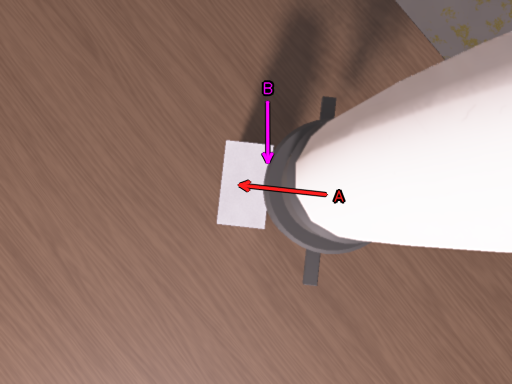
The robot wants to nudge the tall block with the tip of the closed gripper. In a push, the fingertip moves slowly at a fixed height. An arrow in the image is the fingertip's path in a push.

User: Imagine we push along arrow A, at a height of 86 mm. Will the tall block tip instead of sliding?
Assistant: Yes
